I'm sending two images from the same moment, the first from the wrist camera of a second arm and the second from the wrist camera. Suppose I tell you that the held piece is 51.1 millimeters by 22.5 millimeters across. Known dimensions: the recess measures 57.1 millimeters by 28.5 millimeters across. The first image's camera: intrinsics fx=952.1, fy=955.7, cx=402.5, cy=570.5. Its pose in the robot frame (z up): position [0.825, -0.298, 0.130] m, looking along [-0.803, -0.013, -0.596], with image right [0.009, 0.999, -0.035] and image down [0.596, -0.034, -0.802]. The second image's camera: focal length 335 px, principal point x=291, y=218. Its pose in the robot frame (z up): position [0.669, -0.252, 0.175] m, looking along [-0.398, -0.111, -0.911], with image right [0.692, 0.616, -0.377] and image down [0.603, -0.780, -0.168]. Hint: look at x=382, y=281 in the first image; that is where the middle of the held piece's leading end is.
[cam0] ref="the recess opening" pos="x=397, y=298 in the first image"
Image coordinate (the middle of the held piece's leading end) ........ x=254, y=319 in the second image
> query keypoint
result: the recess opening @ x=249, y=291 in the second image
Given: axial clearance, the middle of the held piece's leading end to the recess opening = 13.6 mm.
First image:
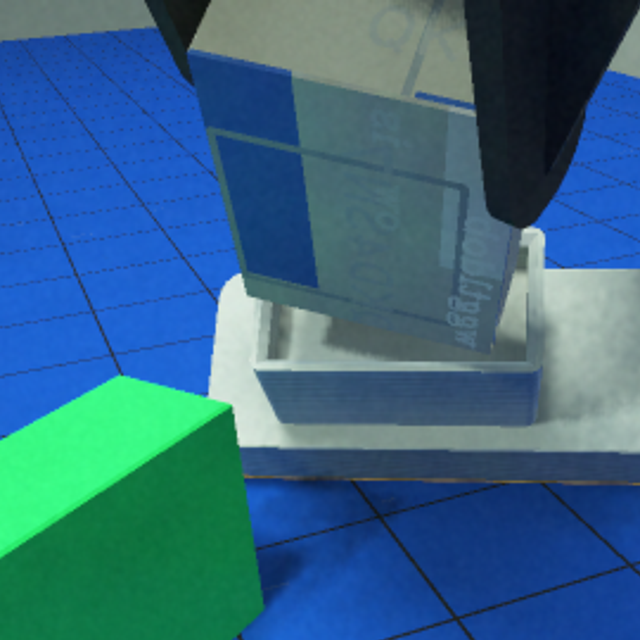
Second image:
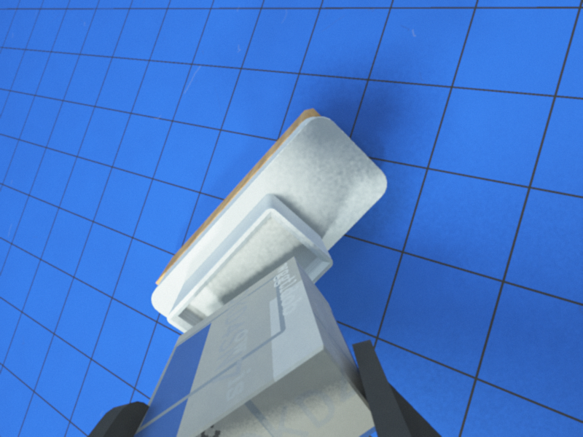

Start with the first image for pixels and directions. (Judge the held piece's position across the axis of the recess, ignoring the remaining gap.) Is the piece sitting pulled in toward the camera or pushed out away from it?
Pulled in toward the camera, 4 mm.
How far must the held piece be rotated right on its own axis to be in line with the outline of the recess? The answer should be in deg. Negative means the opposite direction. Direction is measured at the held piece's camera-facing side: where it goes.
13
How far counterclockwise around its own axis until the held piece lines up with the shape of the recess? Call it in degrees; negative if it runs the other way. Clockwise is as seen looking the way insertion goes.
13
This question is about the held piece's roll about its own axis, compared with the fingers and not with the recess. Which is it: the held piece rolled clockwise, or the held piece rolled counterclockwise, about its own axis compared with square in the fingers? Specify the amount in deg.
Counterclockwise, 18 degrees
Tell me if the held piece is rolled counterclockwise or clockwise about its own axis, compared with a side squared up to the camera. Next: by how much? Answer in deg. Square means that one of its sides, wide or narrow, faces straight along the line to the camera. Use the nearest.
Clockwise, 17 degrees
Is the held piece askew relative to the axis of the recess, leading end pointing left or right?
Left
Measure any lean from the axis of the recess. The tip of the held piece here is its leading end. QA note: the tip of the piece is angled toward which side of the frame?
Left
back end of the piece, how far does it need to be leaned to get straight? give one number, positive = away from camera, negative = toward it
-3°
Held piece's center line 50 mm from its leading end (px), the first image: x=377, y=81
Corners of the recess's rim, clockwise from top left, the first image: x=275, y=242, x=529, y=240, x=527, y=357, x=264, y=356
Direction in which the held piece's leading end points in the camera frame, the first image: [0.00, 0.34, 0.94]
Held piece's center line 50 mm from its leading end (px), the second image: x=250, y=424
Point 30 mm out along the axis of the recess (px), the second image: x=246, y=337
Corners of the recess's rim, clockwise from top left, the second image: x=271, y=217, x=323, y=263, x=230, y=356, x=176, y=318
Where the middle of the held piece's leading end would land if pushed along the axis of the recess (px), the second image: x=255, y=300
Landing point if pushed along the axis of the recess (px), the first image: x=389, y=316
